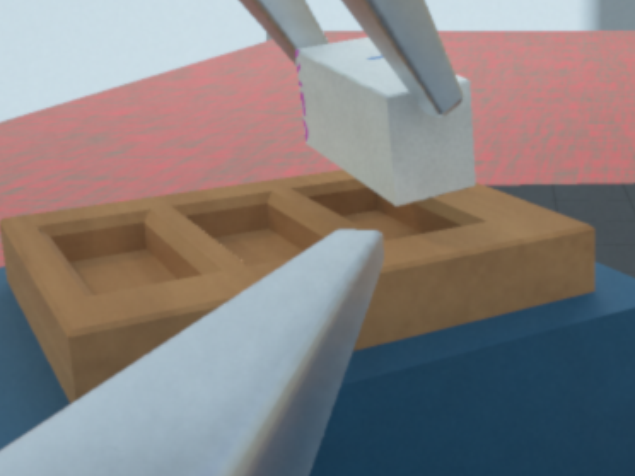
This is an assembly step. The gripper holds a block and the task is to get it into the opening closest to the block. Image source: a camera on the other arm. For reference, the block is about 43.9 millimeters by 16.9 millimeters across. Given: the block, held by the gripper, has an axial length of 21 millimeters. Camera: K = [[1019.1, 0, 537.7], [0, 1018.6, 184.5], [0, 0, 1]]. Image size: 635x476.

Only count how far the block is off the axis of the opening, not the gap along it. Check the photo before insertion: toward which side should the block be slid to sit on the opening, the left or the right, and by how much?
The left, 1.0 mm
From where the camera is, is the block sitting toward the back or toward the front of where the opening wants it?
front
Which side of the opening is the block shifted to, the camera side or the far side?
The camera side, 2.9 mm.
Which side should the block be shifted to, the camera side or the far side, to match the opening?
The far side, 2.9 mm.
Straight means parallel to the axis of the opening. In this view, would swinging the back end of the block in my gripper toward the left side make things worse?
Yes
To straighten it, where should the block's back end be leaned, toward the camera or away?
It should be leaned away from the camera.
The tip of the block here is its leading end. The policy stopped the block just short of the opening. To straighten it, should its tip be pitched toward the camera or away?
Its tip should be pitched toward the camera.
